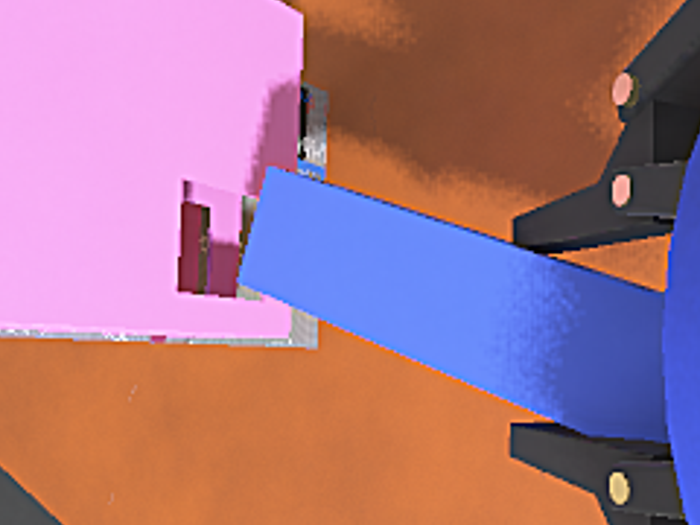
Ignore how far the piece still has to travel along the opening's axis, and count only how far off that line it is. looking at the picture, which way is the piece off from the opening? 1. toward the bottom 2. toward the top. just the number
2
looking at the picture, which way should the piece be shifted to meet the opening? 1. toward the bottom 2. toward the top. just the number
1
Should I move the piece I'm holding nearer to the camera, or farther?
I should move it farther.
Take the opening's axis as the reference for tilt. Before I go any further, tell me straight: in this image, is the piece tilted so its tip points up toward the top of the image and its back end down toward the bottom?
Yes
